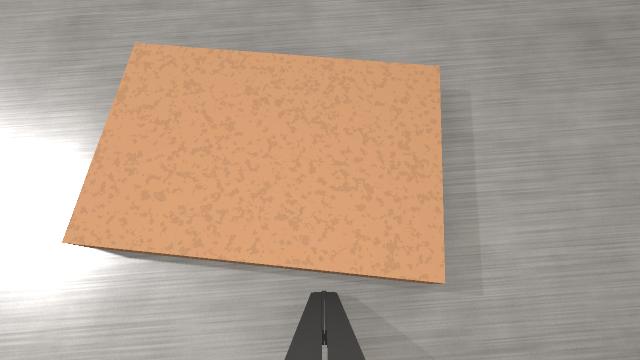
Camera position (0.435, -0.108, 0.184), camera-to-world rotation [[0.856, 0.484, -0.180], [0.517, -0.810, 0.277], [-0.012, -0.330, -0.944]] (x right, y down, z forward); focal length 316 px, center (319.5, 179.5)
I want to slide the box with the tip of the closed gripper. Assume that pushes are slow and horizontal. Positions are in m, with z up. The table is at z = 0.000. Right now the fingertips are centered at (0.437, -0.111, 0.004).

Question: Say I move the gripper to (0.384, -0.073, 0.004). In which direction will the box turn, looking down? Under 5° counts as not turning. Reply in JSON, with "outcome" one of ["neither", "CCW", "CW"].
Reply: {"outcome": "neither"}
